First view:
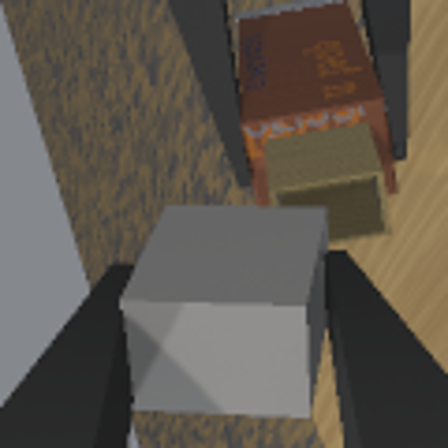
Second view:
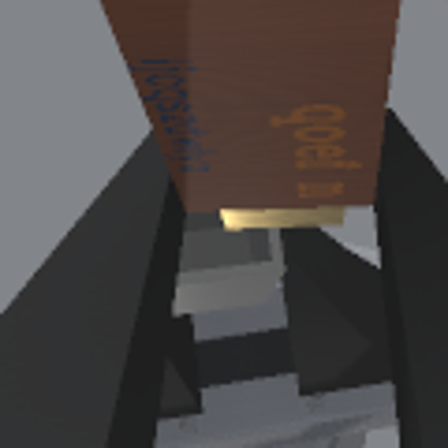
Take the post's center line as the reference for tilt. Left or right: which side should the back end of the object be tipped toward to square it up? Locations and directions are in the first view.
Right
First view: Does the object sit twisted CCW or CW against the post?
It sits twisted 7° CW.
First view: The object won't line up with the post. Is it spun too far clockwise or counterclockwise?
It's spun 7° too far clockwise.
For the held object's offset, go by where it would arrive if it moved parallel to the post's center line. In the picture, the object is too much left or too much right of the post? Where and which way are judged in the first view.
Too much left
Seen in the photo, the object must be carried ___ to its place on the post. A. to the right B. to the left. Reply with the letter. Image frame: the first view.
A
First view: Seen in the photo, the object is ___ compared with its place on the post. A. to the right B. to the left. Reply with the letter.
B
